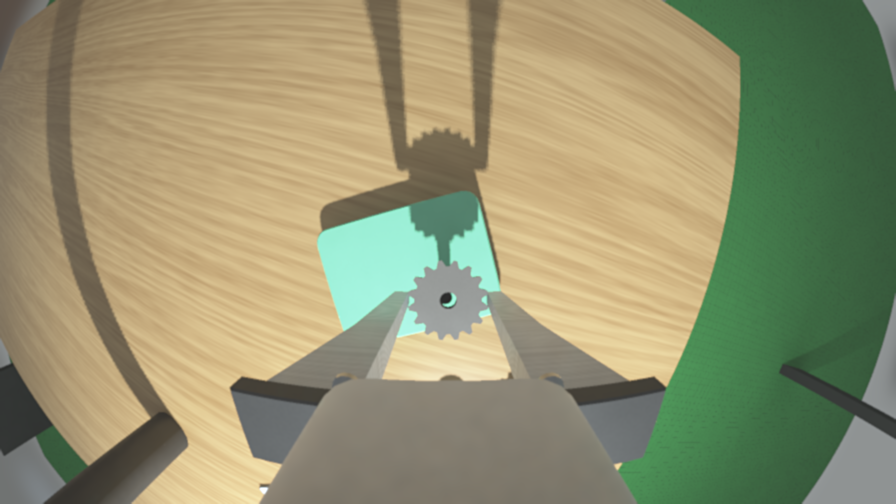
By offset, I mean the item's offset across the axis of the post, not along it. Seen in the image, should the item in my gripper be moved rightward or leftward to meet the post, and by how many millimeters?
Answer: Leftward, 1.3 mm
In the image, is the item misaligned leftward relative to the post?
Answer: No
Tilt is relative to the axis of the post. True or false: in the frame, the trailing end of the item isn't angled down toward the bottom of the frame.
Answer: True
